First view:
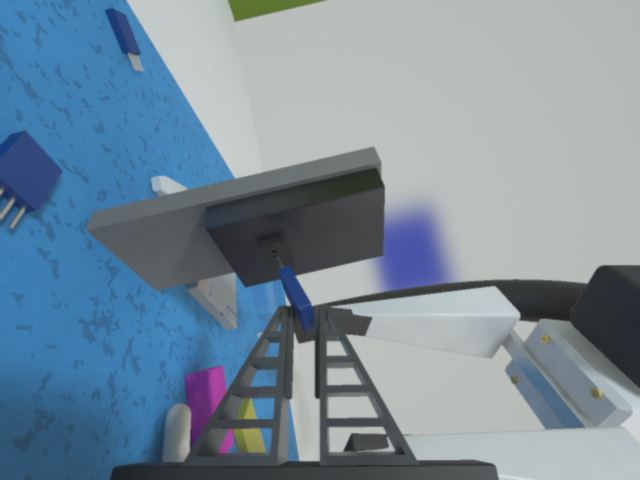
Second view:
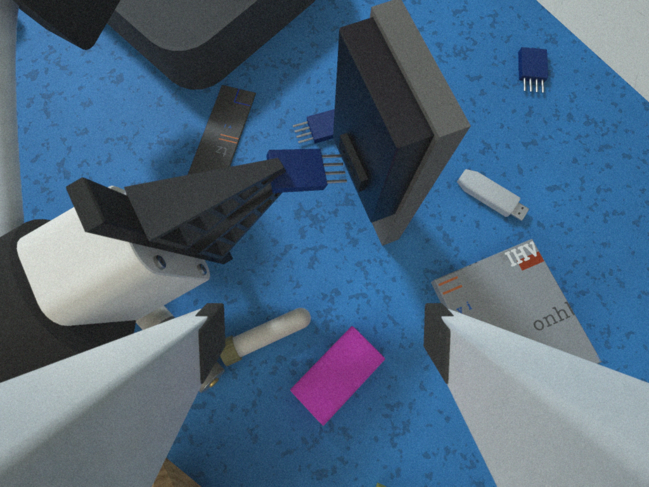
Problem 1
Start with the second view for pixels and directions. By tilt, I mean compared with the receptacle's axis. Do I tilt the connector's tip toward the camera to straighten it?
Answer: Yes.

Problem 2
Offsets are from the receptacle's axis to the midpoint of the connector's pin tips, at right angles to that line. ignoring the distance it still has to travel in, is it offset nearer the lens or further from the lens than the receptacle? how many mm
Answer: nearer the lens, 0.8 mm

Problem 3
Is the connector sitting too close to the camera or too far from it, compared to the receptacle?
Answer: Too close

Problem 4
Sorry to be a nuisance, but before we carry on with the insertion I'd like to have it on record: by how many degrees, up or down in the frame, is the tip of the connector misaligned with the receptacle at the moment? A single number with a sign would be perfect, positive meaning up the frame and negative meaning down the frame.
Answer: -16°

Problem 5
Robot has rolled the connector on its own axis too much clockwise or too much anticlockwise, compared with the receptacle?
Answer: clockwise

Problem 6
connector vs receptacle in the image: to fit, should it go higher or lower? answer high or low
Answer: high
